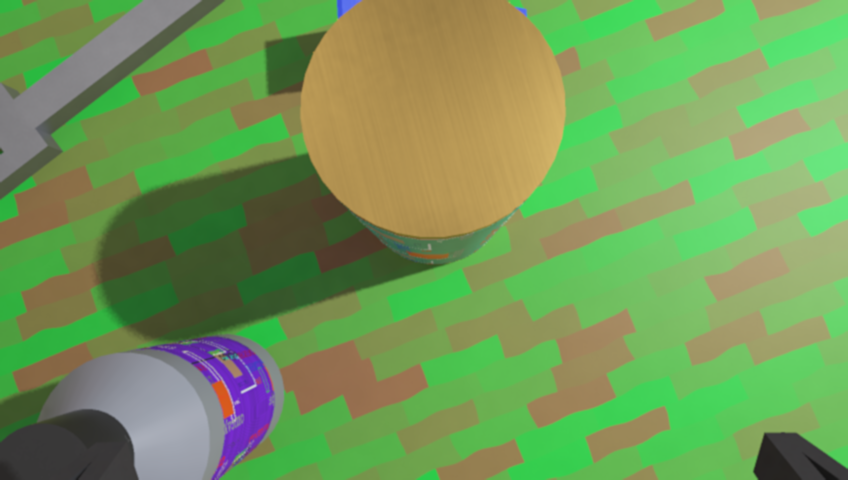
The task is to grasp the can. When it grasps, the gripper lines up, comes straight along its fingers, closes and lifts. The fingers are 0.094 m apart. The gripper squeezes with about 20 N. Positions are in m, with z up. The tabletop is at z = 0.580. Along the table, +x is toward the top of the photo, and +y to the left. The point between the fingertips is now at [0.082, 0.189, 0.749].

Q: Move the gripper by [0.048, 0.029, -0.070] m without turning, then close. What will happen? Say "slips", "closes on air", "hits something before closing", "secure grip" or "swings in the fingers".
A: hits something before closing

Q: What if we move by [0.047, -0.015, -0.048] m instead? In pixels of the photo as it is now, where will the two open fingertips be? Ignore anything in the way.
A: [310, 205] and [695, 196]

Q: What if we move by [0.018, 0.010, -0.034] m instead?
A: [178, 329] and [613, 321]

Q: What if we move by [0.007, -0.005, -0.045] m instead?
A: [261, 374] and [667, 367]

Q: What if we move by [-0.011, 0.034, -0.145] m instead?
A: [243, 382] and [471, 378]

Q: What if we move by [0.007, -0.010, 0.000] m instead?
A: [202, 414] and [826, 404]
